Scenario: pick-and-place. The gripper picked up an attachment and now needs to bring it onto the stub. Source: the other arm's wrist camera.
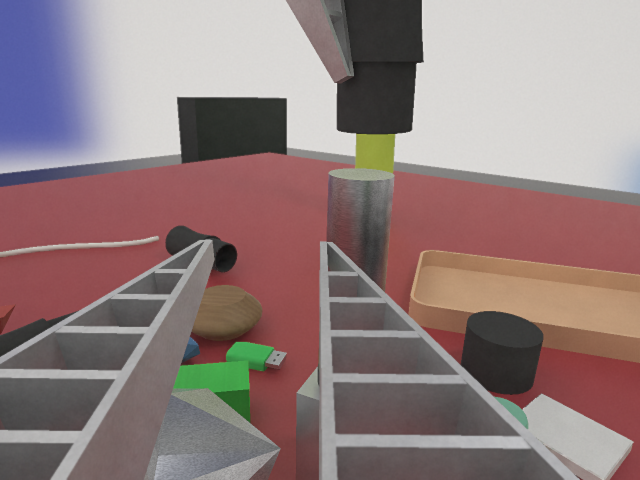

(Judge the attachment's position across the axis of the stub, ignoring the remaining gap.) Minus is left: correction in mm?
-4 mm

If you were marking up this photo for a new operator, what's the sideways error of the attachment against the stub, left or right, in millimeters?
Right, 4 mm

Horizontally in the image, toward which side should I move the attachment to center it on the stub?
The left.

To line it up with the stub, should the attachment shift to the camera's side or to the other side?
the camera's side

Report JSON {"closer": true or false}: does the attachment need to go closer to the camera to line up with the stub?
{"closer": true}

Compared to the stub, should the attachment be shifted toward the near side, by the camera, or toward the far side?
Toward the near side, 12 mm.

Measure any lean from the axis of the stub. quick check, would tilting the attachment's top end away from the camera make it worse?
no

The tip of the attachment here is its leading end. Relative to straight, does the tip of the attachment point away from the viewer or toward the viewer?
away

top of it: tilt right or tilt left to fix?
right

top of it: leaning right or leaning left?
left

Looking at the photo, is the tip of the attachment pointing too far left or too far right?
It's pointing too far right.
